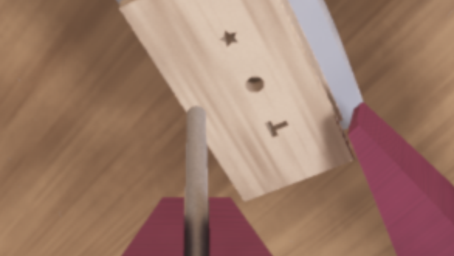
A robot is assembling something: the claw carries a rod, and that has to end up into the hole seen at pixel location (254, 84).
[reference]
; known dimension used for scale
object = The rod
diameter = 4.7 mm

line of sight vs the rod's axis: 34°
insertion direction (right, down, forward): [0.02, -0.57, 0.82]
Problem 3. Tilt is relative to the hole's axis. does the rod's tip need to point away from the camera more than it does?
no
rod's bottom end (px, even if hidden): (196, 112)
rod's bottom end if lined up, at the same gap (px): (258, 108)
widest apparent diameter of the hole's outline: 19 px
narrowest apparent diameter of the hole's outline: 16 px
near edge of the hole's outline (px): (254, 76)
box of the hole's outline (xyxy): [245, 76, 264, 92]
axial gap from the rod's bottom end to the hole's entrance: 10.6 mm
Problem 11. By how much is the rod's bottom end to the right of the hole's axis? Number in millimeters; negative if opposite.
-15.2
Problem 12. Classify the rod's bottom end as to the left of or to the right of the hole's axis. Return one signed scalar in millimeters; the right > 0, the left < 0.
-15.2
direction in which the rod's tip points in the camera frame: [0.02, -0.55, 0.84]
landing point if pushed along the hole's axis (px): (196, 87)
